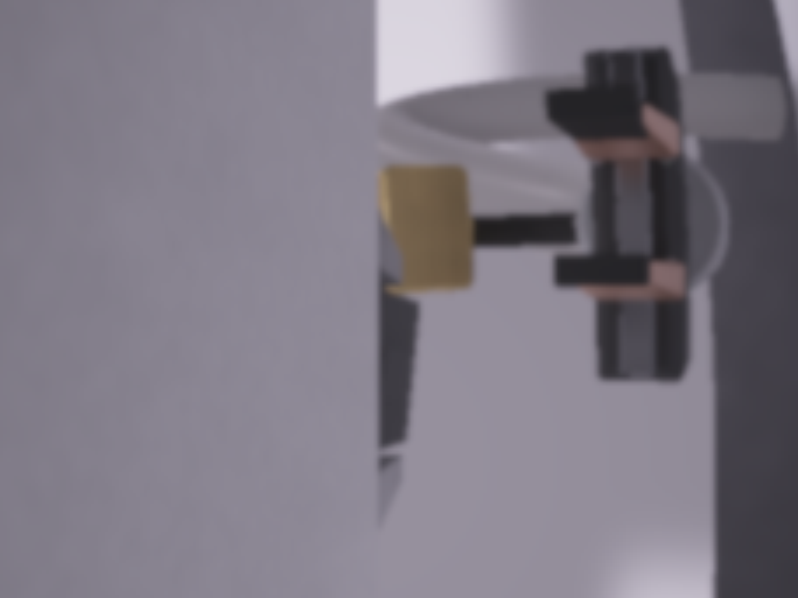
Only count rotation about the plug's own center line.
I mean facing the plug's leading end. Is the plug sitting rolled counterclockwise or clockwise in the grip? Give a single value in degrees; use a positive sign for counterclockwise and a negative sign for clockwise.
6
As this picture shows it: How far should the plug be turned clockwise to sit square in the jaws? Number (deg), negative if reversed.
-6
